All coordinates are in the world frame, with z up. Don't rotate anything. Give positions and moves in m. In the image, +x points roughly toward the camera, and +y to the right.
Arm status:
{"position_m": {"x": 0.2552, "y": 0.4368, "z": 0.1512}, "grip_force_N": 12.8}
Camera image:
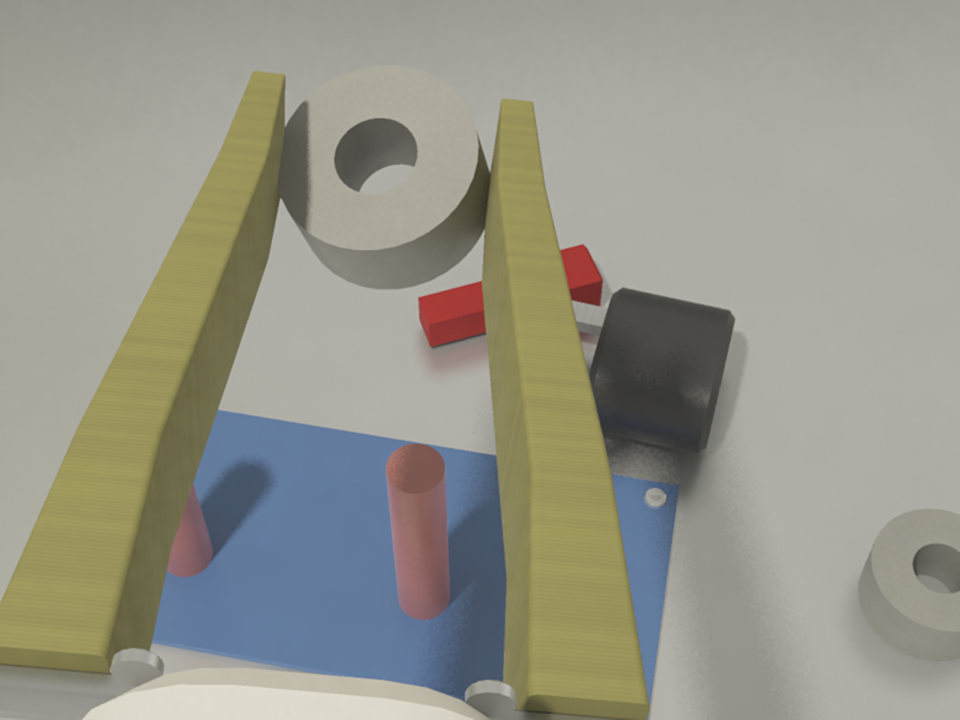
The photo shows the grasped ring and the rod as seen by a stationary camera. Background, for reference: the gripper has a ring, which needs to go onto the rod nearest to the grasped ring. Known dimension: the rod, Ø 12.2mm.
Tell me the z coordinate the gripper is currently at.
0.1512
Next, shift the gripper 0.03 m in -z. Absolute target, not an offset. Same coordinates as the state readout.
{"x": 0.2552, "y": 0.4368, "z": 0.1212}
